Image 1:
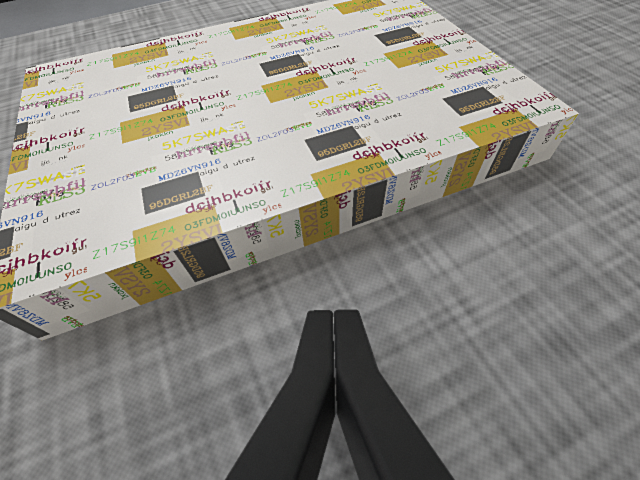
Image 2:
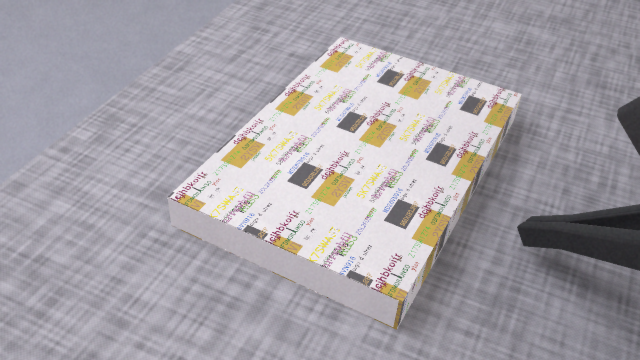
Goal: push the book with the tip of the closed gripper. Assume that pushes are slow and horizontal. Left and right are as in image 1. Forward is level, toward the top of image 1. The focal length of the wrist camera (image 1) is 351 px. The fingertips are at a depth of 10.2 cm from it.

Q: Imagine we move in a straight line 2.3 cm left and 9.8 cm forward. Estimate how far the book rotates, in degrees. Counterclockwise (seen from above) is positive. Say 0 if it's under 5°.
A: 0

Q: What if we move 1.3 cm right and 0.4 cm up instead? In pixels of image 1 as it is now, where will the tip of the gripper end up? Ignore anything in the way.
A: (380, 325)

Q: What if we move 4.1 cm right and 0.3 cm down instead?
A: (472, 332)

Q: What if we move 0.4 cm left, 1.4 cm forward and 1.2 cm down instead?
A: (322, 304)
